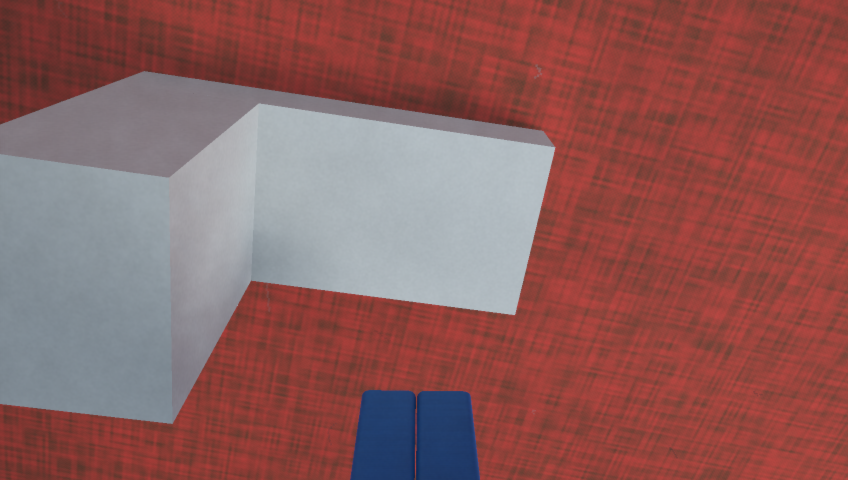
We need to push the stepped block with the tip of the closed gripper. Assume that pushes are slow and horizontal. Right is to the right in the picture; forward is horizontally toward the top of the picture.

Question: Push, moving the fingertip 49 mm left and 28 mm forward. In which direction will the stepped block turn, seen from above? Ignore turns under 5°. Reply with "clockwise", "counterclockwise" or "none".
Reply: clockwise

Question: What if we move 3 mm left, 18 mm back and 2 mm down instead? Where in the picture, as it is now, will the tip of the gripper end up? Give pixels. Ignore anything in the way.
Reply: (403, 476)

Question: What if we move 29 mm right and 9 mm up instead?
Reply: (581, 445)

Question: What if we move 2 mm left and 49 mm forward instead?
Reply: (400, 164)

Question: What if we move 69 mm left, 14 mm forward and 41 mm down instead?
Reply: (130, 254)
